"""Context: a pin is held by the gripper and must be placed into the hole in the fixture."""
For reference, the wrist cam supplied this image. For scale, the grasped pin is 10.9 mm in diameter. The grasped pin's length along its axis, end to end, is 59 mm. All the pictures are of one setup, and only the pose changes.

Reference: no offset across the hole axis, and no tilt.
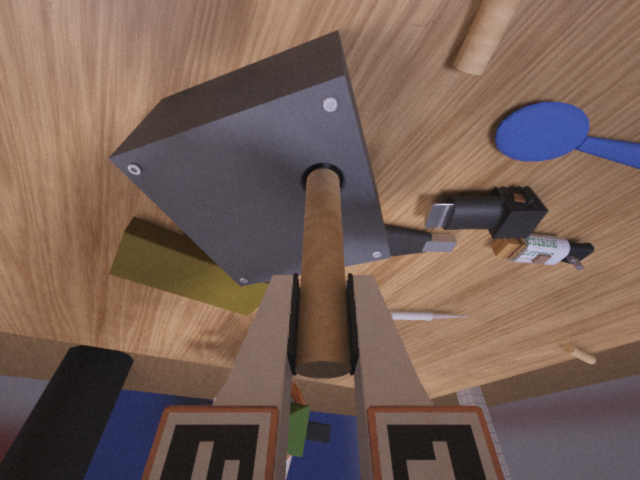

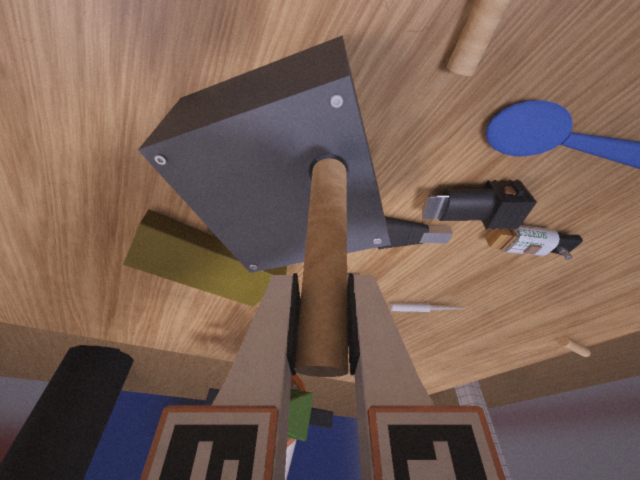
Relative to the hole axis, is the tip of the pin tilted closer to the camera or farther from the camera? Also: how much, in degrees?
5.9° closer

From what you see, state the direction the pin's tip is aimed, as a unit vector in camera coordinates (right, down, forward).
[0.04, -0.80, 0.60]

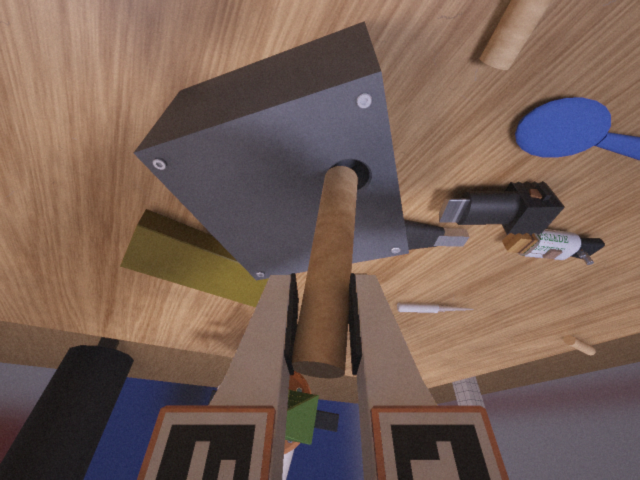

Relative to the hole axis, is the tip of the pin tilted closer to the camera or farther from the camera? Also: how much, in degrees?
1.0° farther

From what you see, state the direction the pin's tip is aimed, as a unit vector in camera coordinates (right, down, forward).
[0.12, -0.75, 0.65]

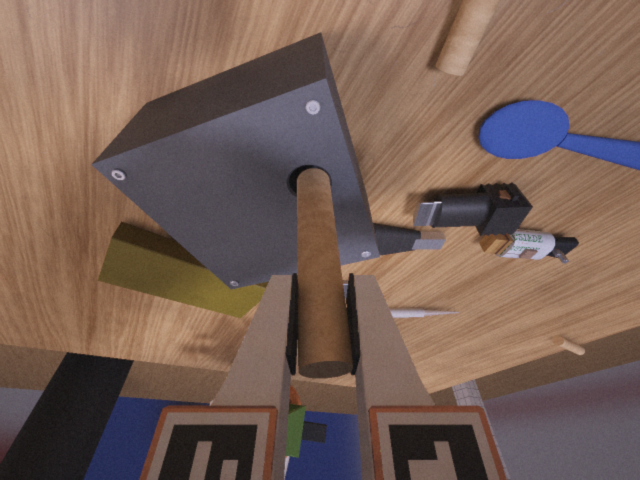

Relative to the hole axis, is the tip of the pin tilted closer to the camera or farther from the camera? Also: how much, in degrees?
0.0°

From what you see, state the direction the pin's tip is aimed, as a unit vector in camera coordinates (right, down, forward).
[-0.07, -0.74, 0.67]

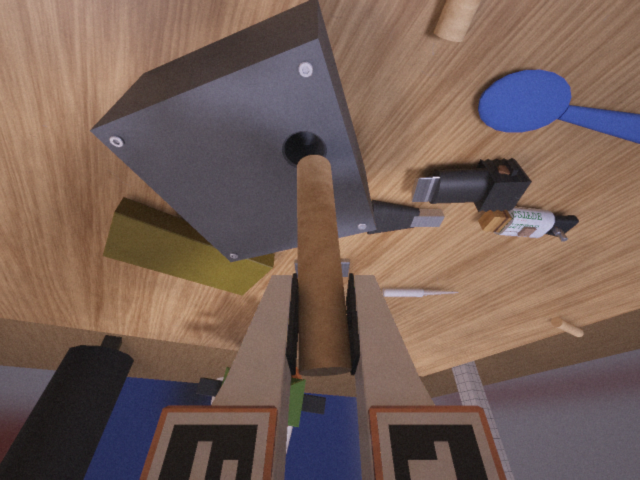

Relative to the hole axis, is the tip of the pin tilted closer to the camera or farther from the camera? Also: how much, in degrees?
5.1° closer

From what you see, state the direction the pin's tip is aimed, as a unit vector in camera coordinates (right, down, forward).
[-0.06, -0.82, 0.57]

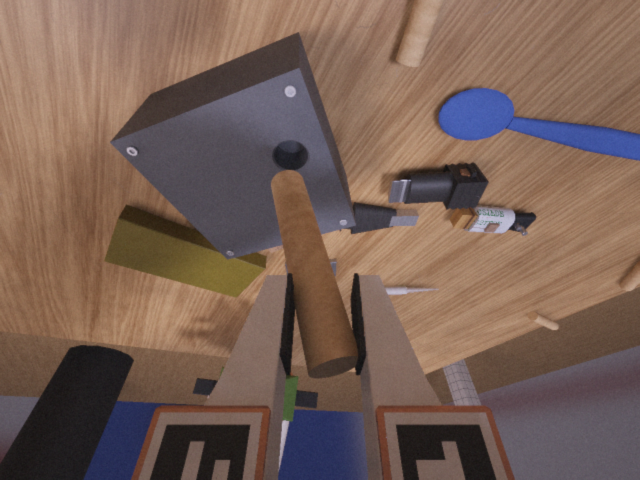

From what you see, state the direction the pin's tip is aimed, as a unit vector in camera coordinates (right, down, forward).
[-0.24, -0.72, 0.65]

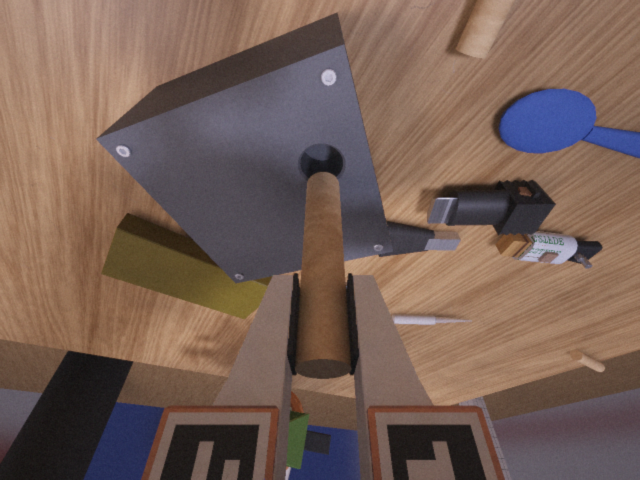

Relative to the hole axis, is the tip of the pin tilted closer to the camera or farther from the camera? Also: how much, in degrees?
0.0°

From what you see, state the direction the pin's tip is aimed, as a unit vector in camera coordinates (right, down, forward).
[0.00, -0.71, 0.70]

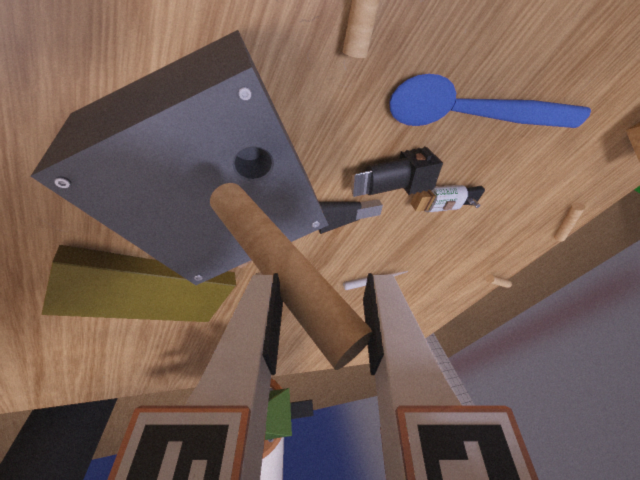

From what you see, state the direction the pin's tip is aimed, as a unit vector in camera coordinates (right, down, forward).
[-0.62, -0.59, 0.52]
